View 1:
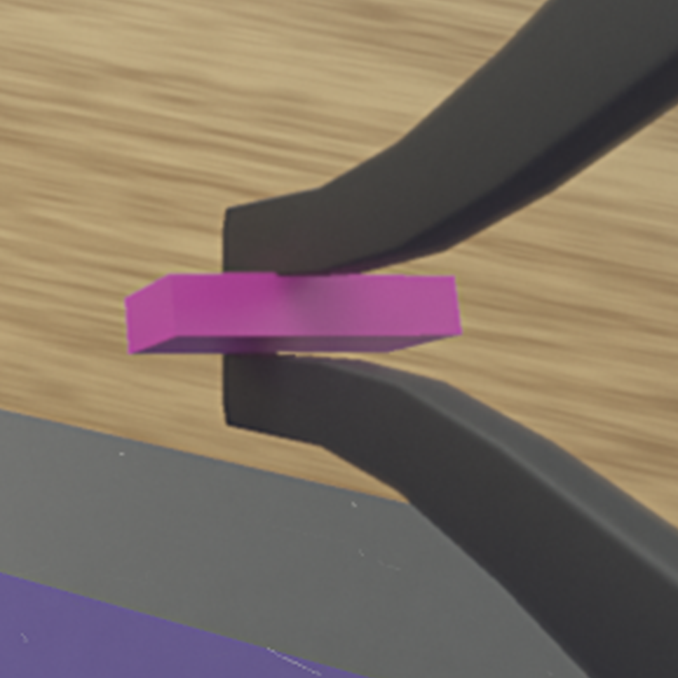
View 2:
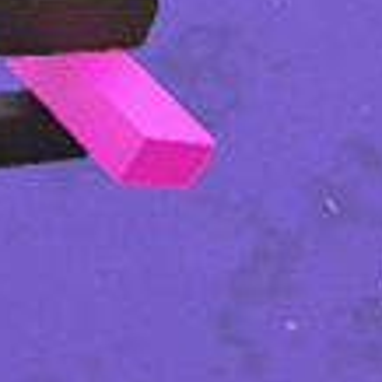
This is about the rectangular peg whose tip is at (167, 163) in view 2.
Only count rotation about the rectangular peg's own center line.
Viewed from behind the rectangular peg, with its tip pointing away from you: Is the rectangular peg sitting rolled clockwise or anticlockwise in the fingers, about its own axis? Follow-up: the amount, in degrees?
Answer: Anticlockwise, 11°
